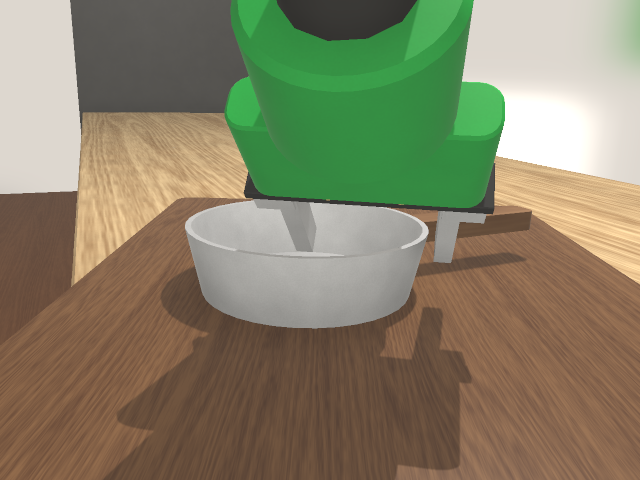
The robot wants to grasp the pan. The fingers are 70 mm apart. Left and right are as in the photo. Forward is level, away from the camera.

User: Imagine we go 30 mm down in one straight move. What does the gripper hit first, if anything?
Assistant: The pan
